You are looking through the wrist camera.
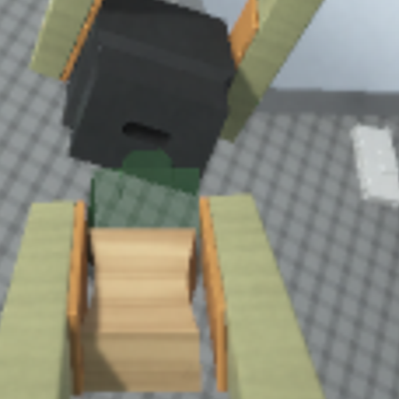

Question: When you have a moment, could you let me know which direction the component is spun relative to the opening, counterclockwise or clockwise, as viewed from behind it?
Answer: Counterclockwise
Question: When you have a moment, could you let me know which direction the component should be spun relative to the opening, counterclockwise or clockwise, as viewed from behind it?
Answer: Clockwise
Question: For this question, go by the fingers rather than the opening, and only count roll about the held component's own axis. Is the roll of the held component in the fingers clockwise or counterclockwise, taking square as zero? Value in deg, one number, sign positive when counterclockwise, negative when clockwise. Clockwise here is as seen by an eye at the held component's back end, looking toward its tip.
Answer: 0
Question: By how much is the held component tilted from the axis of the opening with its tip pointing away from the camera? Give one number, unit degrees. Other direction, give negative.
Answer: -4
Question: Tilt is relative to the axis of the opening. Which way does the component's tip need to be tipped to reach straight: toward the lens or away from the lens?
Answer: Away from the lens, by 4°.
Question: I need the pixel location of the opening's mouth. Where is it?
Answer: [147, 134]
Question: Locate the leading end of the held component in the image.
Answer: [147, 153]
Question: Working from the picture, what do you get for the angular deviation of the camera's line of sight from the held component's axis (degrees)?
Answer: 34
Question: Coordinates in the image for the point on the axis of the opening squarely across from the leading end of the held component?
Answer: [148, 154]
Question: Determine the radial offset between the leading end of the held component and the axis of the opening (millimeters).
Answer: 0.0
